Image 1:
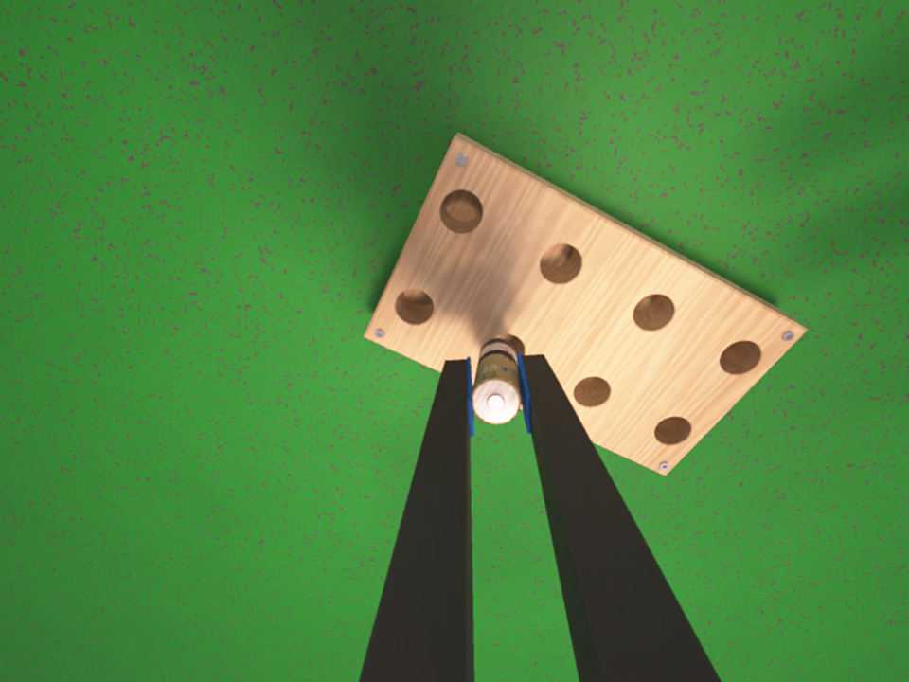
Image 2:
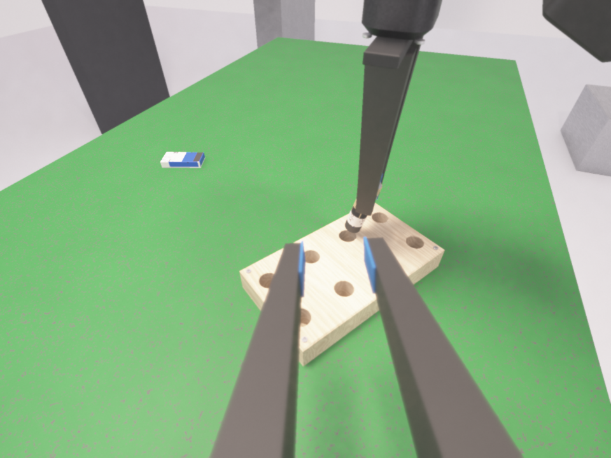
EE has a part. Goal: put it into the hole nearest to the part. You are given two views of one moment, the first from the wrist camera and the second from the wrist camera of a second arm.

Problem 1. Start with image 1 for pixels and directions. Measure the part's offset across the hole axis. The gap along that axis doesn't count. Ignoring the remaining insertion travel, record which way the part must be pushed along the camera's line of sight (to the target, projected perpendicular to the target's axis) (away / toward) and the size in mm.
Away, 2.5 mm

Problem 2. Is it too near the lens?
Yes

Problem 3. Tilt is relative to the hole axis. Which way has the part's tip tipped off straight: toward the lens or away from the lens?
Away from the lens, by 13.9°.

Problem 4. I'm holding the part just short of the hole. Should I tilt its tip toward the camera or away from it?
Toward the camera.

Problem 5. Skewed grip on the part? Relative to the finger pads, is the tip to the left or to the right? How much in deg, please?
Right, 3.6°

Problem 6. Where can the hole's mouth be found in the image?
x=505, y=351

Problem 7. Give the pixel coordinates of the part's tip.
x=497, y=355

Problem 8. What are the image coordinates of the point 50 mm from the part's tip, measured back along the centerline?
x=495, y=401

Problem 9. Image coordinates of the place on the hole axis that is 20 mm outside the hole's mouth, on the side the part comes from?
x=507, y=377

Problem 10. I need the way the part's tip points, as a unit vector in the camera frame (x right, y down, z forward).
[0.10, -0.23, 0.97]

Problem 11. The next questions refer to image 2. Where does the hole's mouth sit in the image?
x=347, y=235

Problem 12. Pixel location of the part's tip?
x=352, y=227

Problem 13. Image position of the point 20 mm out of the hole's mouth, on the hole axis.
x=349, y=218

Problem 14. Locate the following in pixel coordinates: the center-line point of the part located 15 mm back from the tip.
x=358, y=215

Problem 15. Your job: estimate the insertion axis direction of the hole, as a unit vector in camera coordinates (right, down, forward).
[0.00, 0.74, 0.68]

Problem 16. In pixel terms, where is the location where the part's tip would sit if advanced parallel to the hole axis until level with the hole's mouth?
x=351, y=233

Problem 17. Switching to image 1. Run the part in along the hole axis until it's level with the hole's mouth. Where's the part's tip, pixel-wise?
x=497, y=346

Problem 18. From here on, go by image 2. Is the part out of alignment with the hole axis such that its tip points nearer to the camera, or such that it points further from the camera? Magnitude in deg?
Further, 1.9°

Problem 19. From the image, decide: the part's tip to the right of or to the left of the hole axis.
Right

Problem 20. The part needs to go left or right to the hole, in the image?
Left
